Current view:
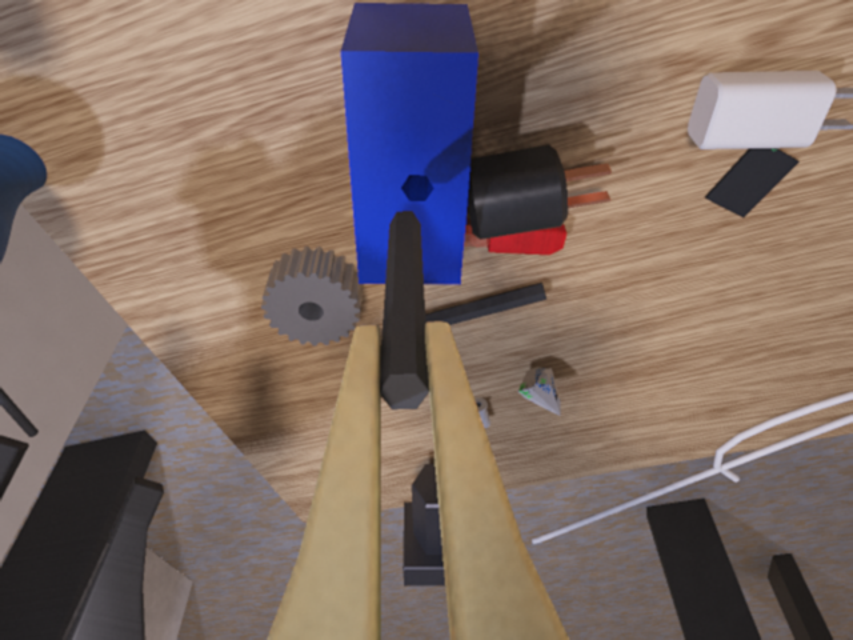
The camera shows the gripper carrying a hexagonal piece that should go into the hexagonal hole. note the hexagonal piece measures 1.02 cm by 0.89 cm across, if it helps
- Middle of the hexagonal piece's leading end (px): [405, 223]
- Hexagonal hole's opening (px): [417, 188]
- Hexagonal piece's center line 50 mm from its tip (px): [404, 300]
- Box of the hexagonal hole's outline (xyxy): [401, 174, 433, 201]
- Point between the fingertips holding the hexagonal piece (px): [402, 335]
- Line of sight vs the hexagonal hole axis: 29.6°
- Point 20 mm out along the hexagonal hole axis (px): [417, 219]
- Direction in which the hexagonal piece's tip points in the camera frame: [-0.03, -0.54, 0.84]
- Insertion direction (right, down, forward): [-0.01, -0.69, 0.73]
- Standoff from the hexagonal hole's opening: 23.5 mm
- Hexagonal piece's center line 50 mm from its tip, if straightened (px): [402, 329]
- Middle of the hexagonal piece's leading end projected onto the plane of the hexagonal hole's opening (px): [406, 186]
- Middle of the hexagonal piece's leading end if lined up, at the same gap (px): [417, 225]
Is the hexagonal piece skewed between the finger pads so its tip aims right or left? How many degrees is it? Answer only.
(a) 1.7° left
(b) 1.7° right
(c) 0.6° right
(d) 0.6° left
b
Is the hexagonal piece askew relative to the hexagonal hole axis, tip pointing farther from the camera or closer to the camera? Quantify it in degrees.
Farther, 10.7°
